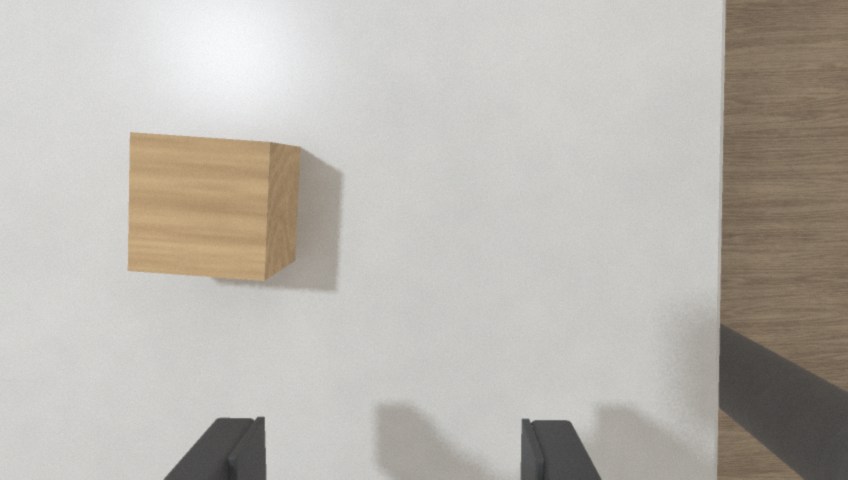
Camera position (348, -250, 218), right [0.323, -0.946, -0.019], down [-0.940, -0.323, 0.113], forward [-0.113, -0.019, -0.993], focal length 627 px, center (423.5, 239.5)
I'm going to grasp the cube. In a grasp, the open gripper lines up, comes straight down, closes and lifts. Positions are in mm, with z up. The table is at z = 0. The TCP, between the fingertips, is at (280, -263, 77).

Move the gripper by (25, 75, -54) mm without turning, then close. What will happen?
It's held firmly, and lifts cleanly.
